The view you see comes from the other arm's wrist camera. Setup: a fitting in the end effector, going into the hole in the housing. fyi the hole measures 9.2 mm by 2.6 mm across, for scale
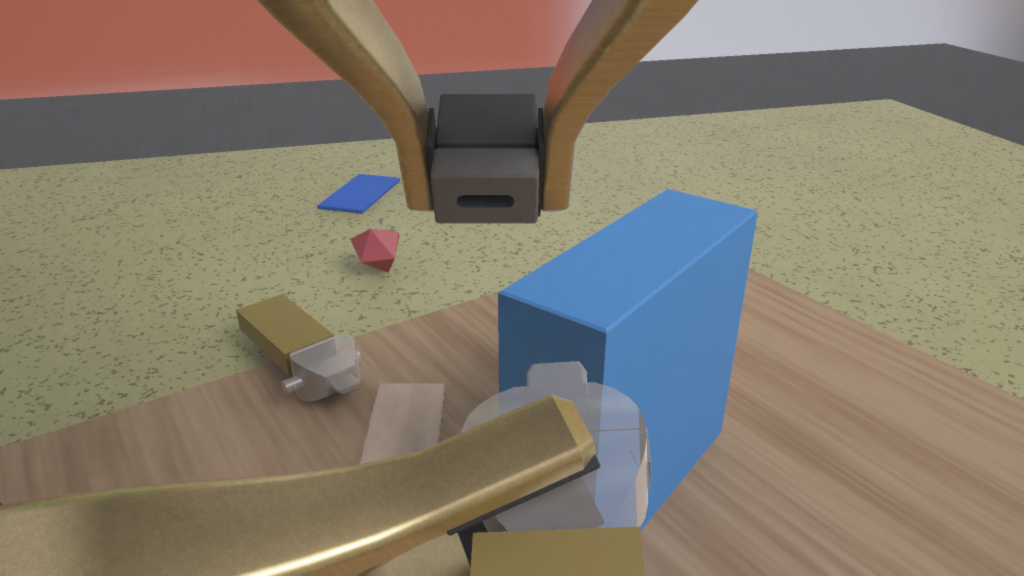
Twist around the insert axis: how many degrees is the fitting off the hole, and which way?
8°, counterclockwise

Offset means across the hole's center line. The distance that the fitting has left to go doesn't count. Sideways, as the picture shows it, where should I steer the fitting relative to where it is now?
Further left

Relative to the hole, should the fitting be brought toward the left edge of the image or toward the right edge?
It should be brought toward the left edge.

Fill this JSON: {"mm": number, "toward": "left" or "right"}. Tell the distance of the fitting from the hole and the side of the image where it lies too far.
{"mm": 10.4, "toward": "right"}

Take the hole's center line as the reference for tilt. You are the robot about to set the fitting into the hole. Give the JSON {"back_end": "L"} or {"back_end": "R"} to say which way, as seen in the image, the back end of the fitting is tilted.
{"back_end": "L"}

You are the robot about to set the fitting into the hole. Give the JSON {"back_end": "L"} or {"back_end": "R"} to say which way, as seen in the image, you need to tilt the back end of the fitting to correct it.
{"back_end": "R"}

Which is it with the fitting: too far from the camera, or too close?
Too far from the camera, 6.4 mm.

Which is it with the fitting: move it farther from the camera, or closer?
Move it closer to the camera, 6.4 mm.
